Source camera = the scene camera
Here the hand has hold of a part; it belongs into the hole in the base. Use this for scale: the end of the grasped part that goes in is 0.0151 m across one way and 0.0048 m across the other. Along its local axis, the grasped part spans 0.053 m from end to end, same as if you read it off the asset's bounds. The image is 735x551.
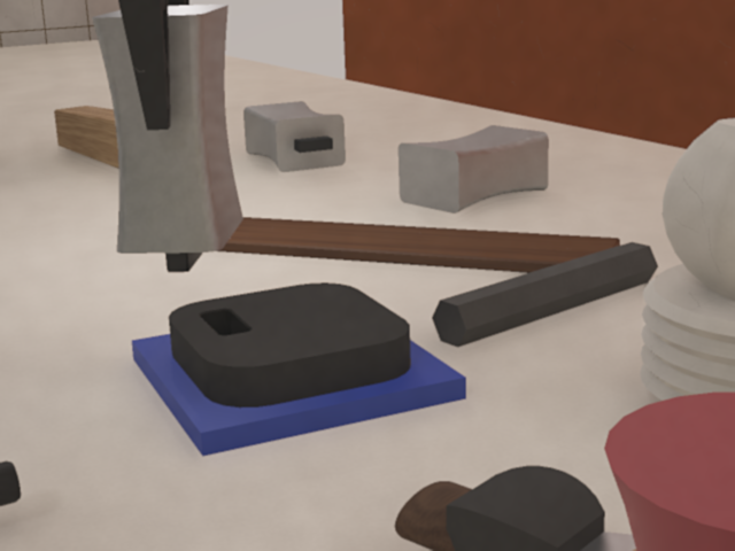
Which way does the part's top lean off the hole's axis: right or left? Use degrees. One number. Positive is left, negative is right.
0
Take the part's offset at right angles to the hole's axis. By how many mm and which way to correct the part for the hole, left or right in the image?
7 mm right
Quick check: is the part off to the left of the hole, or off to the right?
It's off to the left.
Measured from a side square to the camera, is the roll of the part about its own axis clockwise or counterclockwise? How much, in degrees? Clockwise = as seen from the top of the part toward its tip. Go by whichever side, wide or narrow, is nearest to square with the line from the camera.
14° clockwise
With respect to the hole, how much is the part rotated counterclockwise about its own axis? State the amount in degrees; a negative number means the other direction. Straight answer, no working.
-28
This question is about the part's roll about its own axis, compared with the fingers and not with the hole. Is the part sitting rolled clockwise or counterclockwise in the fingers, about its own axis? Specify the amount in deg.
7° clockwise
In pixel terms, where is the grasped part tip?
(185,262)
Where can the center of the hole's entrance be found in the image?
(224,321)
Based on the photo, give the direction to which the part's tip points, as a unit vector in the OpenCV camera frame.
[0.04, 0.96, 0.29]
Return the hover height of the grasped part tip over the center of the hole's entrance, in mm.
13
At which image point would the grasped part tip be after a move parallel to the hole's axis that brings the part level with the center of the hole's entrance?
(190,321)
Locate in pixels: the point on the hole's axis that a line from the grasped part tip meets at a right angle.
(220,262)
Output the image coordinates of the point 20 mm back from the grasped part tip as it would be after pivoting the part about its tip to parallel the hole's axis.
(177,171)
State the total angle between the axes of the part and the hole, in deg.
0
